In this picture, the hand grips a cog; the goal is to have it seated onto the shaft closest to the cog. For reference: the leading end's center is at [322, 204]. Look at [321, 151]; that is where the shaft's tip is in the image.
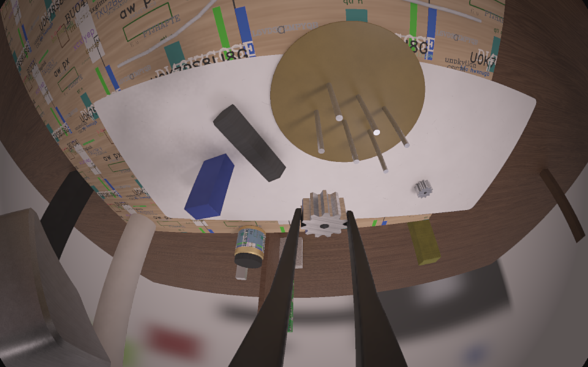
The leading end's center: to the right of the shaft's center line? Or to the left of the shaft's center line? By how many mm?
left, 3 mm

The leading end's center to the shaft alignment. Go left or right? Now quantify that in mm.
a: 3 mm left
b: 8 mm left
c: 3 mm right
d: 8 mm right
c

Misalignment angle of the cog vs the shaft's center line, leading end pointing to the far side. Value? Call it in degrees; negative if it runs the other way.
0

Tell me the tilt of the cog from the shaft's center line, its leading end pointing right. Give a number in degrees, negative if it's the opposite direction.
0

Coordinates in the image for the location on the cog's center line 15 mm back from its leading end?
[324, 224]

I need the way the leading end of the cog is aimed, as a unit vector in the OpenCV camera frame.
[0.02, -0.74, 0.67]

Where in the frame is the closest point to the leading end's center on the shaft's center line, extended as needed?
[327, 204]

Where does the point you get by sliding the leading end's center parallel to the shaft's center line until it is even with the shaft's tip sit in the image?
[318, 150]

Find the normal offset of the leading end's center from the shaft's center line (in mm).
3 mm
